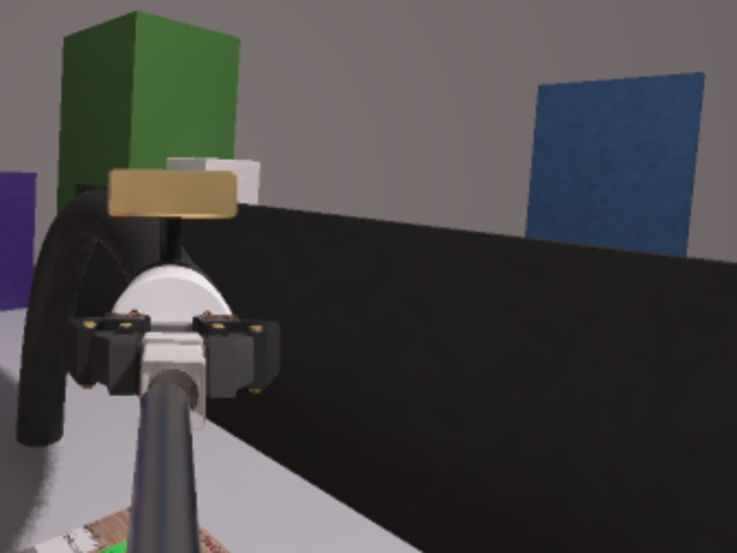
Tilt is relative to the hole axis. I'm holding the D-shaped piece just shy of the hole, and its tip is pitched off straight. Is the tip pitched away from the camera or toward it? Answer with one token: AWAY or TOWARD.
TOWARD

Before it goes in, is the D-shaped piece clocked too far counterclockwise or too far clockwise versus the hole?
clockwise

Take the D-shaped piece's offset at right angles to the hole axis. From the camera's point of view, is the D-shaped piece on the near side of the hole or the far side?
The near side.

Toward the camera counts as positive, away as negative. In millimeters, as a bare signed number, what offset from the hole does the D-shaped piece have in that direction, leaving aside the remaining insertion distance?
1.1

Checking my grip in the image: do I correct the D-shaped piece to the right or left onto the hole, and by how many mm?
Right, 2.3 mm

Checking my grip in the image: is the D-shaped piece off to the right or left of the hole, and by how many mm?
Left, 2.3 mm
